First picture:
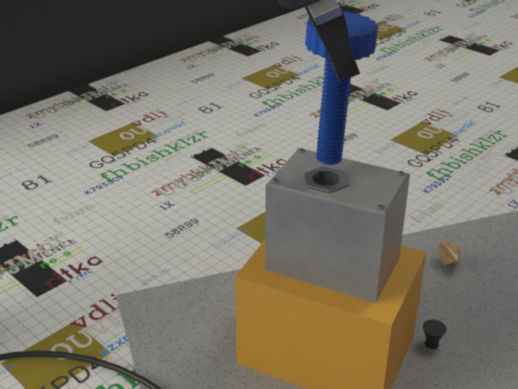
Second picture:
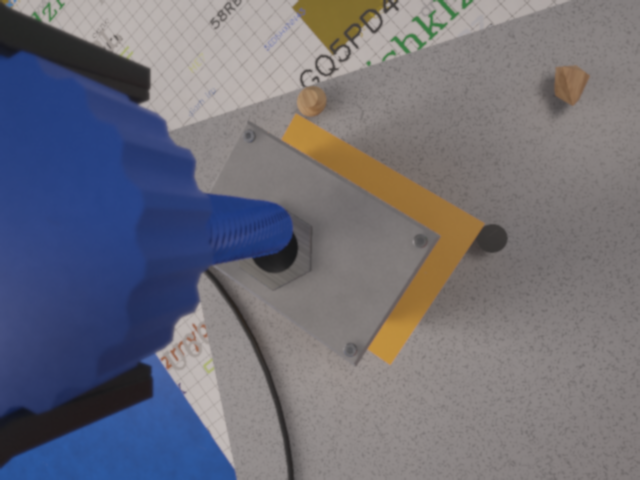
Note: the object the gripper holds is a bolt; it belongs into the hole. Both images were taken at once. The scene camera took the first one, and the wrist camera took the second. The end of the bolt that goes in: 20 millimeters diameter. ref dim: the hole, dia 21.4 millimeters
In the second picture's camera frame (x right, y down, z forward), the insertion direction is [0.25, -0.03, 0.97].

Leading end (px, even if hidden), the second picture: [269, 227]
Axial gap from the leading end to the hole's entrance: 12 mm
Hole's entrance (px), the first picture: [326, 178]
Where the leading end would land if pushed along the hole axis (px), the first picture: [328, 172]
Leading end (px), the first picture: [328, 158]
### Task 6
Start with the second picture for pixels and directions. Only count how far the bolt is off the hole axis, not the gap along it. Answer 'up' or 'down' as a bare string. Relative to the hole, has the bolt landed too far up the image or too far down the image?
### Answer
up
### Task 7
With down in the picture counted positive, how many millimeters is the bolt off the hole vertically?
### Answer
-8 mm
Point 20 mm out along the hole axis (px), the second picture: [252, 249]
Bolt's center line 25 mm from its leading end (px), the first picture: [331, 129]
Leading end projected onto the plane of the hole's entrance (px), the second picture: [280, 227]
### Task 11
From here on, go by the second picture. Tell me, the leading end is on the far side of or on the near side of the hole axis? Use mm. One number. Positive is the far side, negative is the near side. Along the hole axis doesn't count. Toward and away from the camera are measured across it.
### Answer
-3
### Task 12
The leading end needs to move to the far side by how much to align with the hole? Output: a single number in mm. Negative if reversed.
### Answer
+3
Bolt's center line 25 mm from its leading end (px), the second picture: [241, 228]
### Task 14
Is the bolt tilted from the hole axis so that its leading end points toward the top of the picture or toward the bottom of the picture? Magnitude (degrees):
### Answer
Up, 1°
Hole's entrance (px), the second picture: [273, 247]
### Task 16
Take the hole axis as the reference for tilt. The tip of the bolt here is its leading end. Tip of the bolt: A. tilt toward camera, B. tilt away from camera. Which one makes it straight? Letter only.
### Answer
A
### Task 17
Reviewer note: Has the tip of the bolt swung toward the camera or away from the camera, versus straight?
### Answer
The tip has swung 2° away from the camera.
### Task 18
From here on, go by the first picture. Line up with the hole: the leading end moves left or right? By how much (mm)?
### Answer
Left, 1 mm
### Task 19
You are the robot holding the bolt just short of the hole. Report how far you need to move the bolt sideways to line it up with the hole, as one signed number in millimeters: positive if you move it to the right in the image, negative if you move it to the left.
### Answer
-1 mm
